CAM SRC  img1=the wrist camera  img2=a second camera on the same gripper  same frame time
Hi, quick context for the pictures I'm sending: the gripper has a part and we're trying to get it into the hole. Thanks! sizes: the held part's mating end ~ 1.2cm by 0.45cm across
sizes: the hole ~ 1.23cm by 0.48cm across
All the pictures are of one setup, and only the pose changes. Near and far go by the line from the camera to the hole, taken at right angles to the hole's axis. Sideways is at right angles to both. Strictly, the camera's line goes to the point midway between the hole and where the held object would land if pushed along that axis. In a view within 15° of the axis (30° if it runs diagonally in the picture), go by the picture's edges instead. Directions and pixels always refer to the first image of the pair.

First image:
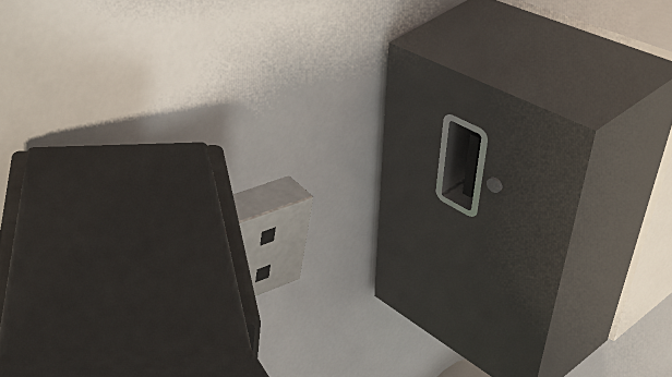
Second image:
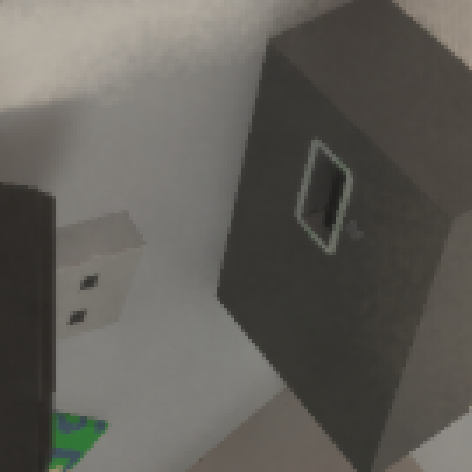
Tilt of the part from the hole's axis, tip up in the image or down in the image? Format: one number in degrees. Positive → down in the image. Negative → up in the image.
10
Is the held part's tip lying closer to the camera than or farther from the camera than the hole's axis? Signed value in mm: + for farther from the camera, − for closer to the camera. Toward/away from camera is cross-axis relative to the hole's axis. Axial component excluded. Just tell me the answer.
-5.5
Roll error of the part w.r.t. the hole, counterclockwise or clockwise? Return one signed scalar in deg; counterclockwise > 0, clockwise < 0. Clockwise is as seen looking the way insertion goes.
-3
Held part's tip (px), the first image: [295, 227]

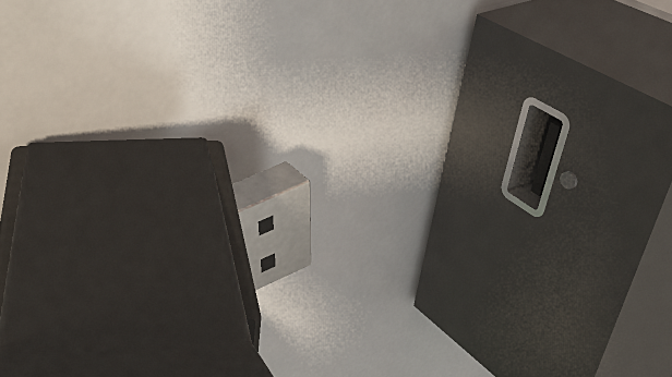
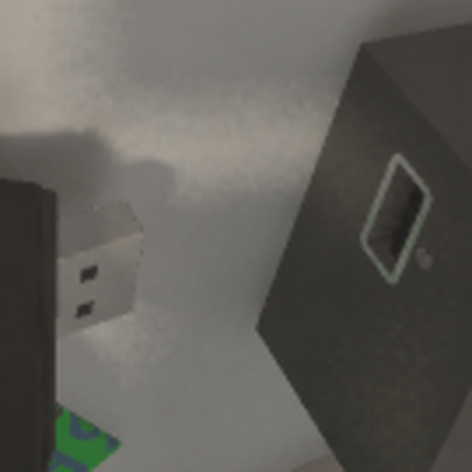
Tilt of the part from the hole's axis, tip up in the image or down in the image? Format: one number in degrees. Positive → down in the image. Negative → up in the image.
-5
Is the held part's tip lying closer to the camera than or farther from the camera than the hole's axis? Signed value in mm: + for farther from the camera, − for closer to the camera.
2.9
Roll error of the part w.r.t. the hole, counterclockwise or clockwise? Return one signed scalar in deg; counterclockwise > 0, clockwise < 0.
0
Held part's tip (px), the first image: [299, 213]
